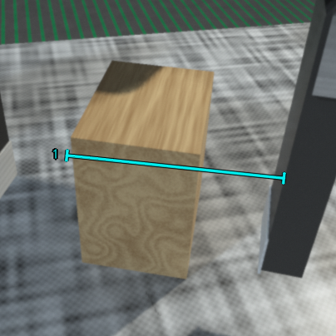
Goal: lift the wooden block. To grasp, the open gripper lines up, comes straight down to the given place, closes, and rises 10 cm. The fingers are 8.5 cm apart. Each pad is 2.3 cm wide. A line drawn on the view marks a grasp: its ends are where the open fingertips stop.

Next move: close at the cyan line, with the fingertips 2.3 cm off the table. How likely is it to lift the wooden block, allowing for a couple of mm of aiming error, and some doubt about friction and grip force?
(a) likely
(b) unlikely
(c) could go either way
a
